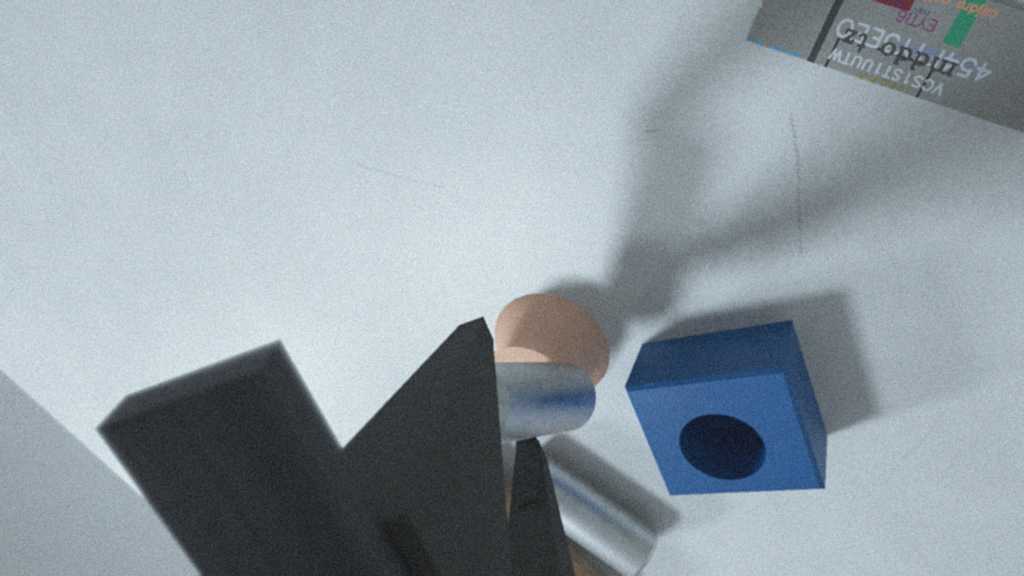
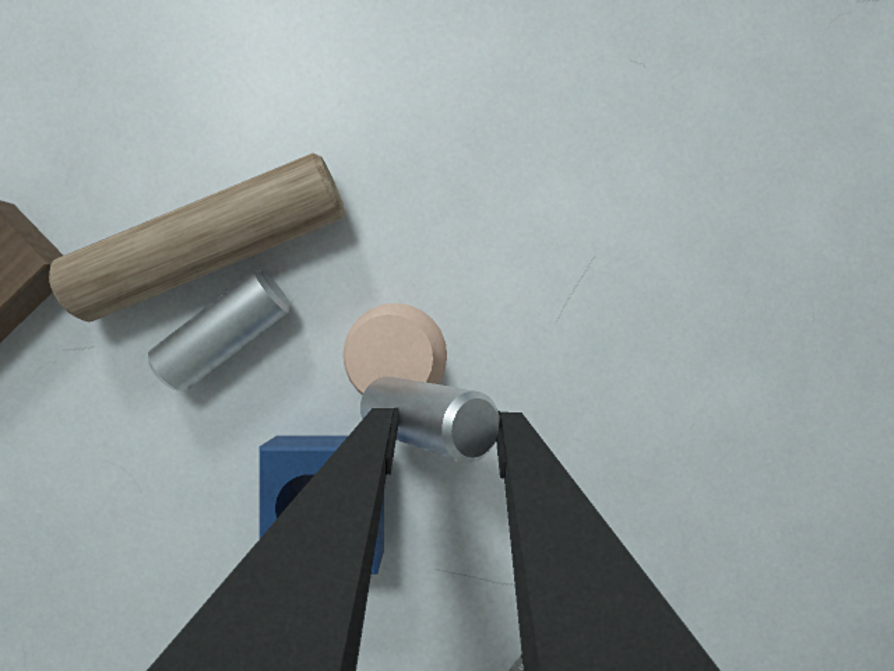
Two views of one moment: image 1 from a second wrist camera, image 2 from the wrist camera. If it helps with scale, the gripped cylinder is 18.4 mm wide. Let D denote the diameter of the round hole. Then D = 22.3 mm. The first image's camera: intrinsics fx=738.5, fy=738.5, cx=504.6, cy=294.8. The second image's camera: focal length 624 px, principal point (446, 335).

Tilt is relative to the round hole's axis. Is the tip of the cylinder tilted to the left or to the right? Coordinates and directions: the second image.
The tip is tilted to the left.
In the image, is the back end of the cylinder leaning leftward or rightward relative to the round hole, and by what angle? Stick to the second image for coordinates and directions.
Rightward, 35°
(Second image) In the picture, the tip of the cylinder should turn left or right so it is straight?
right
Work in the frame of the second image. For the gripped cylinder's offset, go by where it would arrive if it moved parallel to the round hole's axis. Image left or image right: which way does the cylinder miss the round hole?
Image right
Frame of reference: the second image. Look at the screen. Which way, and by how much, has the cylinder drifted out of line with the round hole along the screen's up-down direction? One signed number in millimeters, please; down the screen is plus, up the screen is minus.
-34.2 mm
